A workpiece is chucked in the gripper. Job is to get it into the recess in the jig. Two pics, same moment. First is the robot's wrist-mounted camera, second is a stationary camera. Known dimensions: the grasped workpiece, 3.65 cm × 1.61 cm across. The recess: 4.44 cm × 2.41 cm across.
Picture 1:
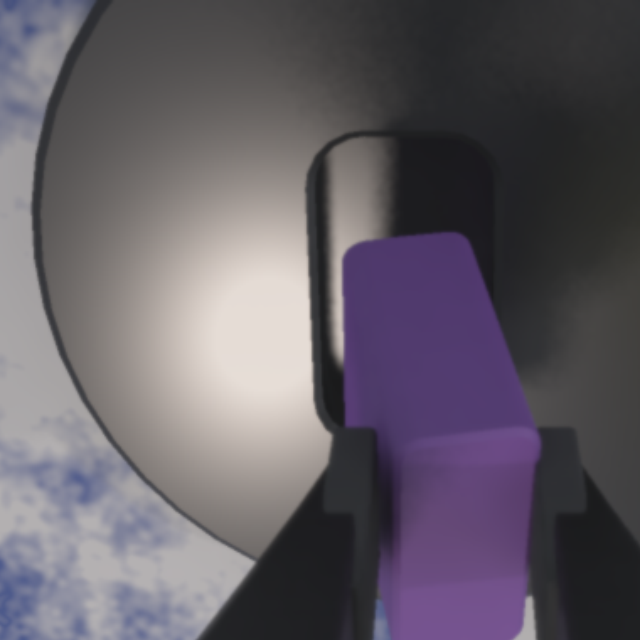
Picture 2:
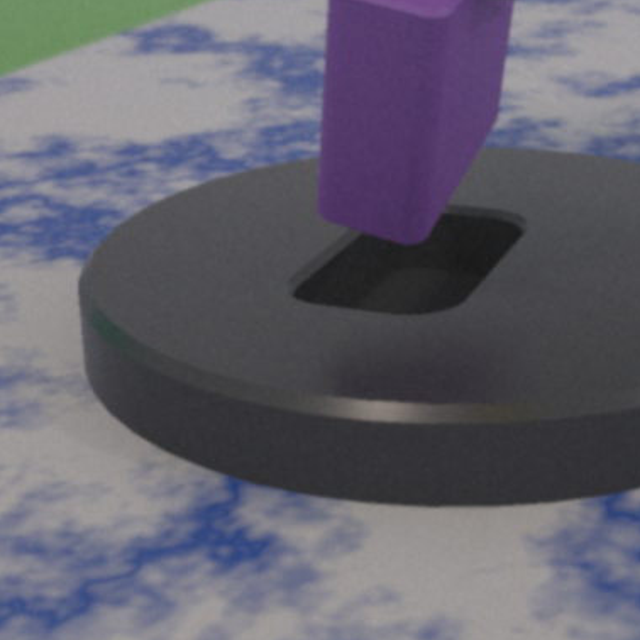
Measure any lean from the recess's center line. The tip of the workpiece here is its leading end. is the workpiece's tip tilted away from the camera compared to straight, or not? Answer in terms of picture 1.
no
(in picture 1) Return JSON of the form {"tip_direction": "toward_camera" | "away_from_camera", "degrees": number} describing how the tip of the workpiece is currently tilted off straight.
{"tip_direction": "toward_camera", "degrees": 16}
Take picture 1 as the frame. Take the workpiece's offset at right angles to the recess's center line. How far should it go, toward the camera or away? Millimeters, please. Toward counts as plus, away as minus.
+1 mm
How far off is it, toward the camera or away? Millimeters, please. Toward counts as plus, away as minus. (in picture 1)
-1 mm
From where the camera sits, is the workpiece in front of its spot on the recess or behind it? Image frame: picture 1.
behind
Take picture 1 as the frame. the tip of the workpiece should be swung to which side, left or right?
right
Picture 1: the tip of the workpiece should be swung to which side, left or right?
right
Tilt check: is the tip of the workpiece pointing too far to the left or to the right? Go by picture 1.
left
